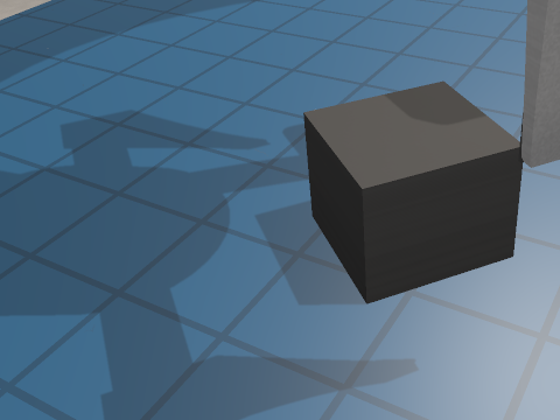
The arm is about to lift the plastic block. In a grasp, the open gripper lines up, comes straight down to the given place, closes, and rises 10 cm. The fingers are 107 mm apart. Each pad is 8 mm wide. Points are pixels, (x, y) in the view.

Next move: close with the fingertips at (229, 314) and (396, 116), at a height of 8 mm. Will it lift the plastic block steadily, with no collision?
No.
